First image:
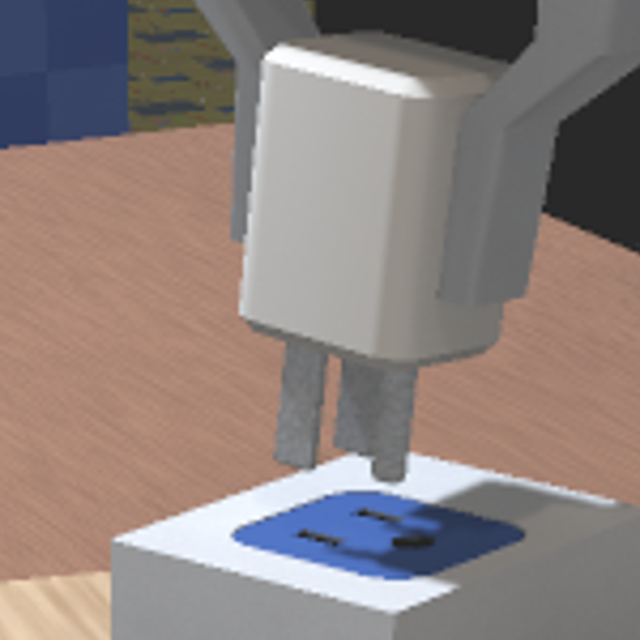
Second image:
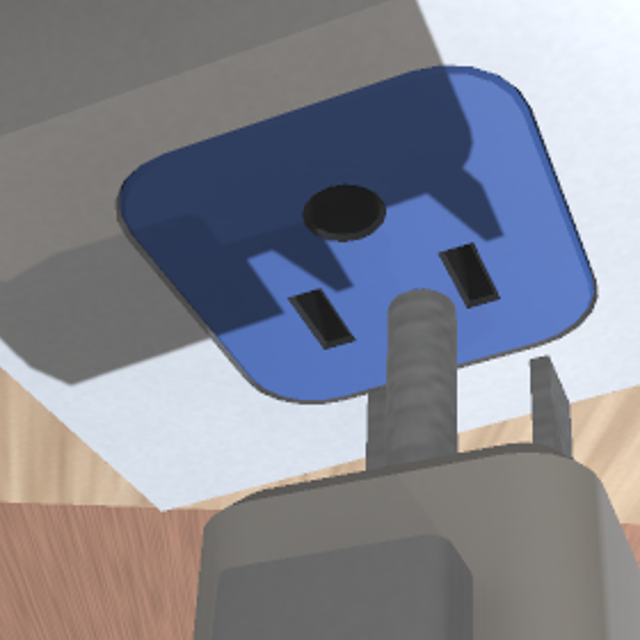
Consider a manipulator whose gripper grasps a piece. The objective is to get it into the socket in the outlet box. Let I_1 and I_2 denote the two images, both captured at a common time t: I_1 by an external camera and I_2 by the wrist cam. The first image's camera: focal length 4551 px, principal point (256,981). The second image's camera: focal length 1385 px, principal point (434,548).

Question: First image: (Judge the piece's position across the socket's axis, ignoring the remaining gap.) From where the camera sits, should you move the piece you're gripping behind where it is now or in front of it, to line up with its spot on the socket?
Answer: Behind
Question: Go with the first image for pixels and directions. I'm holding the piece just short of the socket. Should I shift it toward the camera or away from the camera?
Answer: I should shift it away from the camera.
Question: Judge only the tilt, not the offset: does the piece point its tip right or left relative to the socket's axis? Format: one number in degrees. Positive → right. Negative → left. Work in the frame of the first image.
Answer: -6
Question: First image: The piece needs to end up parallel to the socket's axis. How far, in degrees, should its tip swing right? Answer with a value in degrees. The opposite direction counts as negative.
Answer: +6
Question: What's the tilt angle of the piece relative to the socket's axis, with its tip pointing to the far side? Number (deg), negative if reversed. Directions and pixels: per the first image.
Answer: -2
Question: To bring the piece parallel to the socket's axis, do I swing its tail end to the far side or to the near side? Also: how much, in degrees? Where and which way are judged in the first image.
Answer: near side, 2°
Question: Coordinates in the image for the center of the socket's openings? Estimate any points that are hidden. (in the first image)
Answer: (379,533)
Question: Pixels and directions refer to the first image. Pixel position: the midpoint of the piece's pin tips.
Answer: (353,468)
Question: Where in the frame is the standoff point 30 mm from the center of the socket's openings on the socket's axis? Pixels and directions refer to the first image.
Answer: (380,318)
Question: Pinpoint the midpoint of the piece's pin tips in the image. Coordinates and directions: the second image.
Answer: (448,355)
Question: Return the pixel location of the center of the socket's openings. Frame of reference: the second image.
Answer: (372,261)
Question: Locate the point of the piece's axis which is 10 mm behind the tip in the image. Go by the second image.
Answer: (449,469)
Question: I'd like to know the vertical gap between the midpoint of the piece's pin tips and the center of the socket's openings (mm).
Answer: 10.2 mm
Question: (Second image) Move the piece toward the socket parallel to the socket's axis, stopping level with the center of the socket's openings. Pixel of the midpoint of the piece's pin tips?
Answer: (434,246)
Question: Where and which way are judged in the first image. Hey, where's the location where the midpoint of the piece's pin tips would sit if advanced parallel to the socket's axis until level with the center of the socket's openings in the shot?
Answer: (353,541)
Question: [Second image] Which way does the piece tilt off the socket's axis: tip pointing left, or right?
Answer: right
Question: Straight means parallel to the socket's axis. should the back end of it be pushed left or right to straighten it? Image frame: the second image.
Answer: right
